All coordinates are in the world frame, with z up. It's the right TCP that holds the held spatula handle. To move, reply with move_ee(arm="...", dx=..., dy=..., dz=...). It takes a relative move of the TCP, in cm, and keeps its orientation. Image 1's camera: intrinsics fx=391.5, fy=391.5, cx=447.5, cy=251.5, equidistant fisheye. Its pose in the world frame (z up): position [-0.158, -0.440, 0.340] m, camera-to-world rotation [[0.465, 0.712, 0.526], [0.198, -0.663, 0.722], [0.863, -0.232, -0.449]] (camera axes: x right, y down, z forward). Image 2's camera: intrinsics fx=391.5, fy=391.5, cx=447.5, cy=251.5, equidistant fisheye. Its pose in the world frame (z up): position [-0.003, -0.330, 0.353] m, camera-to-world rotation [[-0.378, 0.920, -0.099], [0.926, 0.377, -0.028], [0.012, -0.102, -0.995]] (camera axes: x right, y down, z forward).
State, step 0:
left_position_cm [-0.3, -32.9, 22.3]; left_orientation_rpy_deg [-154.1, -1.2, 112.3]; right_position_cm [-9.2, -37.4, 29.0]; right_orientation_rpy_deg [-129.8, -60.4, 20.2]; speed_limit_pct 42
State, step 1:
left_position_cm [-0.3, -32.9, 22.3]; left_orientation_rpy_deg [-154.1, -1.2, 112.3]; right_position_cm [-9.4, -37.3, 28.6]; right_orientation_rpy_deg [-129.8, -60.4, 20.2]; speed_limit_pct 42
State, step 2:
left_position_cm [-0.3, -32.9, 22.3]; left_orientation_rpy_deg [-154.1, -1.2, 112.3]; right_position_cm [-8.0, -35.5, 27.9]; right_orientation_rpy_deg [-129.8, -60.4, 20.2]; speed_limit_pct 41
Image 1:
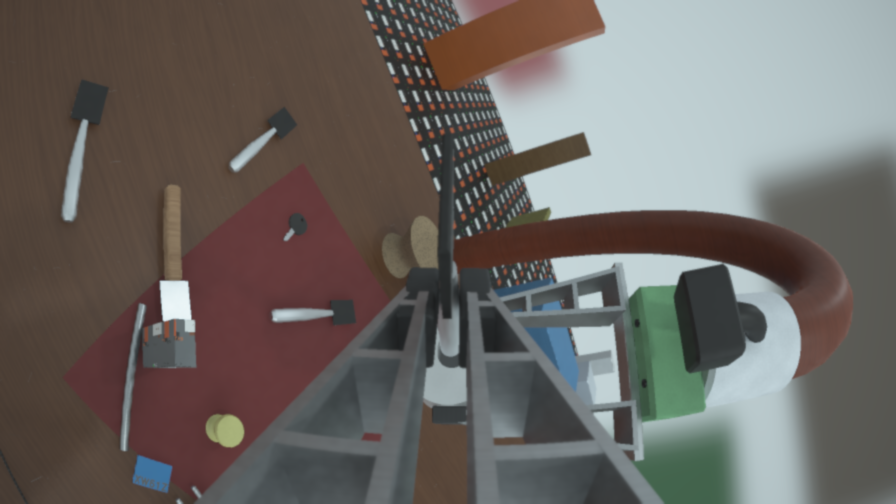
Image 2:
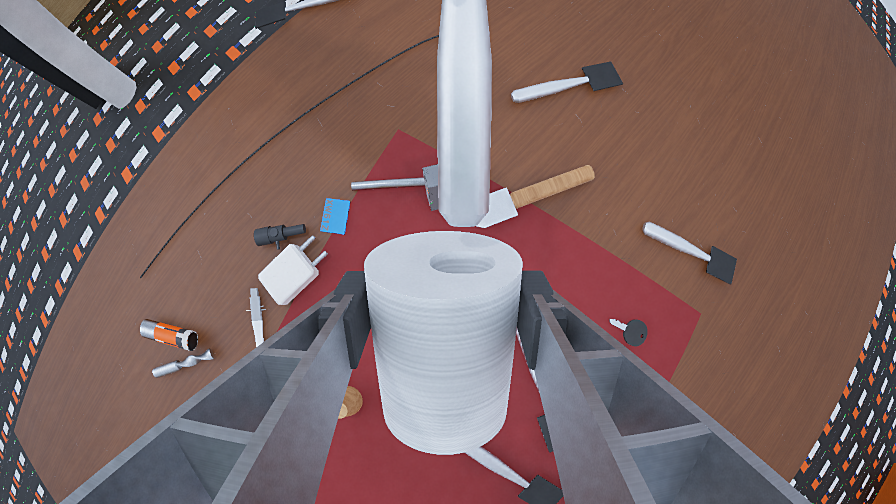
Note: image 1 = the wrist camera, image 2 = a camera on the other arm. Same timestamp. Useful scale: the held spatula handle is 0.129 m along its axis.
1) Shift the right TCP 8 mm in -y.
move_ee(arm="right", dx=0.0, dy=-0.8, dz=0.0)

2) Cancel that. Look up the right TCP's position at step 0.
[-9.2, -37.4, 29.0]
